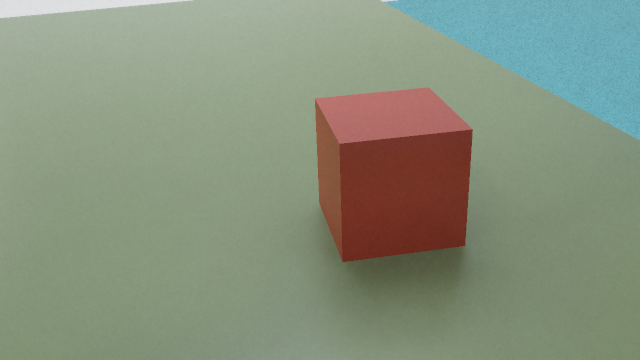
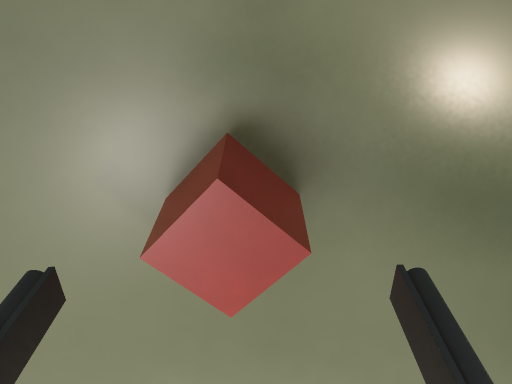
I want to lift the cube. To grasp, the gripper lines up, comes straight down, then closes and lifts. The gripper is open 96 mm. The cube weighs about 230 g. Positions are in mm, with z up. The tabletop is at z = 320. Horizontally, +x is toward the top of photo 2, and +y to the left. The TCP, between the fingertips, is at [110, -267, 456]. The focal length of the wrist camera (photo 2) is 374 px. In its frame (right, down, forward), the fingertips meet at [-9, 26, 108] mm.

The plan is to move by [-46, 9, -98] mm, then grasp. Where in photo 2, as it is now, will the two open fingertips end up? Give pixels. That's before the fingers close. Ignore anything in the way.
[144, 227] and [309, 226]

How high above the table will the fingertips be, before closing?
38 mm

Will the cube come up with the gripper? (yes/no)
yes
